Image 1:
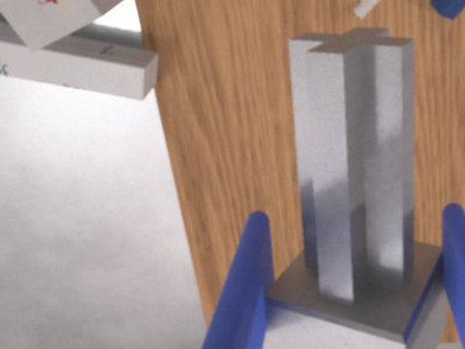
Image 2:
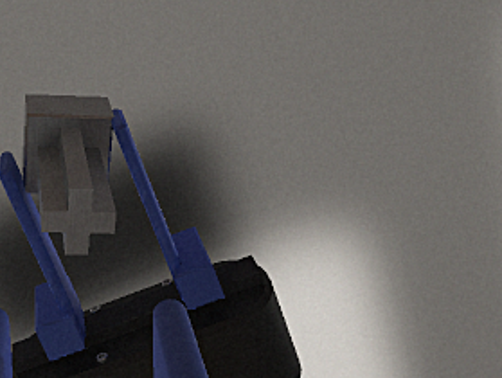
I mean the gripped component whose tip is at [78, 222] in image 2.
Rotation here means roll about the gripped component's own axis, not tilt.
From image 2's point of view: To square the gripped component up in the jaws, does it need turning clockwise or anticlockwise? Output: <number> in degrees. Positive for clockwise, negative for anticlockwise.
-25

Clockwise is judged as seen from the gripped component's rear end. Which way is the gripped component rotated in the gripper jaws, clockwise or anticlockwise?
anticlockwise

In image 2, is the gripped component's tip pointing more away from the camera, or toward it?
toward
